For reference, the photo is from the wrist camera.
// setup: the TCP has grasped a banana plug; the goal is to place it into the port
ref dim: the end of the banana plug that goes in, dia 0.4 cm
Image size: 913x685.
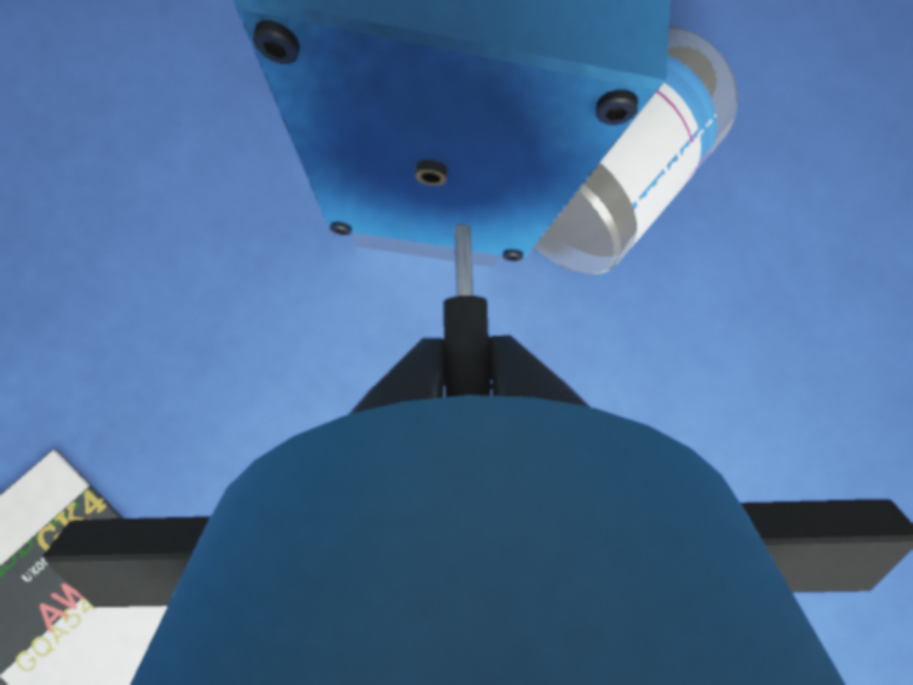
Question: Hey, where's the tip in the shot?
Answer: (462, 226)

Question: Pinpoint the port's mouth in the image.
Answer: (431, 177)

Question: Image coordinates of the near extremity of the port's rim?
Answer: (431, 172)

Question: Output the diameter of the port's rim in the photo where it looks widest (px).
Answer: 20

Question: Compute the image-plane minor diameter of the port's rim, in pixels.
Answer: 10

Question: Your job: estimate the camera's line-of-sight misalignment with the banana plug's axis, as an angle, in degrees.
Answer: 65

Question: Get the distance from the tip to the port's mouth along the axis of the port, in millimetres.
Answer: 10.0

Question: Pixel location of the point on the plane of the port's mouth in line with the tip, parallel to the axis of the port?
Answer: (467, 185)

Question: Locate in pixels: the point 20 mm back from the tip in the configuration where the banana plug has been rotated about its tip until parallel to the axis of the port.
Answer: (452, 310)

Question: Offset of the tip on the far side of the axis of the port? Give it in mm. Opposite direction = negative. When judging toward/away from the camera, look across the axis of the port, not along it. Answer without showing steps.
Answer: 1.3

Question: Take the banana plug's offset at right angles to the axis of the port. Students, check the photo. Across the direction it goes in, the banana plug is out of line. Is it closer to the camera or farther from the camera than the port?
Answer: Farther

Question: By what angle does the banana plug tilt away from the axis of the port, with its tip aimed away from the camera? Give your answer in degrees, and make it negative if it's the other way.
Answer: 3

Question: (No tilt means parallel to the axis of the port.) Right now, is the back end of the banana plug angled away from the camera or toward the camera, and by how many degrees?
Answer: Toward the camera, 3 degrees

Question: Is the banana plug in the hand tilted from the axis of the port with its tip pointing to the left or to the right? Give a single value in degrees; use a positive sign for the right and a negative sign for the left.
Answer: -8

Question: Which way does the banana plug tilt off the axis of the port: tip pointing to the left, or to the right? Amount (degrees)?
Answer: 8° left

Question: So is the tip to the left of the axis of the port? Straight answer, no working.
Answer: no

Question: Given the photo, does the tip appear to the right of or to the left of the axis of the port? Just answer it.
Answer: right
